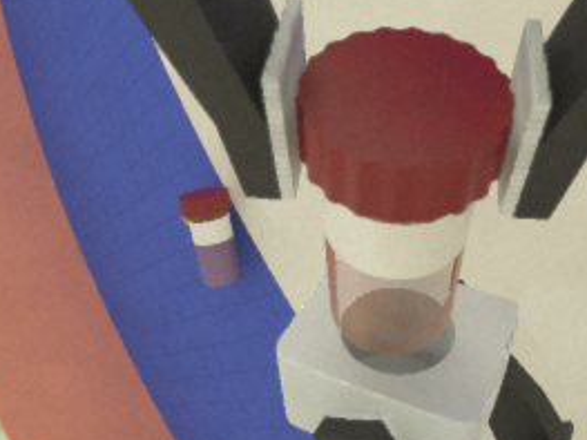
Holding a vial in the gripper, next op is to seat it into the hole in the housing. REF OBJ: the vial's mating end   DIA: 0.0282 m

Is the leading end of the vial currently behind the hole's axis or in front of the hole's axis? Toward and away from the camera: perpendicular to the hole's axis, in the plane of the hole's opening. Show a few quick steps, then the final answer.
Tip at (390, 303), hole at (397, 328)
Gap along the axis ≈ 13.6 mm
Pushed straight in, it lands at (388, 340)
Its miss has a component of 12.9 px toward the viewer
Scale that way ≈ 3.05 px/mm
Offset = 12.9 / 3.05 = 4.2 mm
So: In front
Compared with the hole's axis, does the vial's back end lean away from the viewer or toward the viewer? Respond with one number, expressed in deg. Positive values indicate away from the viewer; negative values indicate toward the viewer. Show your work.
If it were straight, the vial would be seen about 43° from end-on
It's seen about 32° from end-on
Its back end leans 43 - 32 = 11° toward the viewer, so its tip points away from the viewer
So: -11
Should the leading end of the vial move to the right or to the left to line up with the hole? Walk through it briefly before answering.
Tip at (390, 303), hole at (397, 328)
Gap along the axis ≈ 13.6 mm
Pushed straight in, it lands at (388, 340)
Its miss has a component of 8.1 px to the left
Scale that way ≈ 4.03 px/mm
Offset = 8.1 / 4.03 = 2.0 mm
So: Right
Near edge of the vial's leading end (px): (387, 351)
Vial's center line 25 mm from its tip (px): (395, 238)
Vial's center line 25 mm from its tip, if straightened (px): (396, 221)
